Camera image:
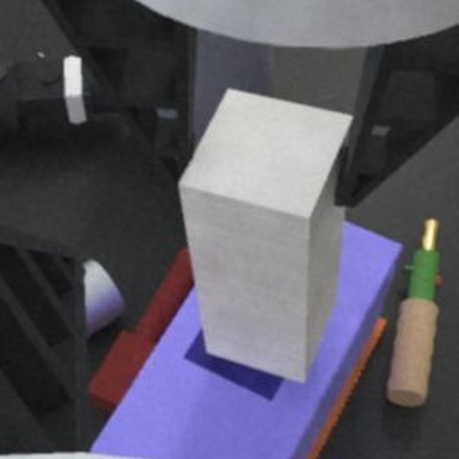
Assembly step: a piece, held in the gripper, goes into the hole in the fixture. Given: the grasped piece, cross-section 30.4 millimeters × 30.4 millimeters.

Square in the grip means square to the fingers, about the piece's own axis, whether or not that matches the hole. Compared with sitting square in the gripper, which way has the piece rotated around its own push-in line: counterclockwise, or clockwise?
It has rotated clockwise, by 16.5 degrees.
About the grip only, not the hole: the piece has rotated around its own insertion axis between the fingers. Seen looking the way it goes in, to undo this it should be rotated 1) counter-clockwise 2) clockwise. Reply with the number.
1
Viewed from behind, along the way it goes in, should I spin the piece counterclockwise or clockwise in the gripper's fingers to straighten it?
counterclockwise
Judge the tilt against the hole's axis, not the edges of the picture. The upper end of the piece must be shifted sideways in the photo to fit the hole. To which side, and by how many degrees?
Right, 4.6°
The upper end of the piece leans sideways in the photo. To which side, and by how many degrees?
Left, 4.6°
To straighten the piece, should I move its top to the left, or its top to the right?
Top to the right
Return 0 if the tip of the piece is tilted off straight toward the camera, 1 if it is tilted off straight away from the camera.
0
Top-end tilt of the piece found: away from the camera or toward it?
The top end is tilted 1.6° away from the camera.
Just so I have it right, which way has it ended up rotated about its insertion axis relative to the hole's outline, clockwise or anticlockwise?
Anticlockwise
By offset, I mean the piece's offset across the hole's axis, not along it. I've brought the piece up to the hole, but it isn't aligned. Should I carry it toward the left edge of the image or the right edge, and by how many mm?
The left edge, 7 mm
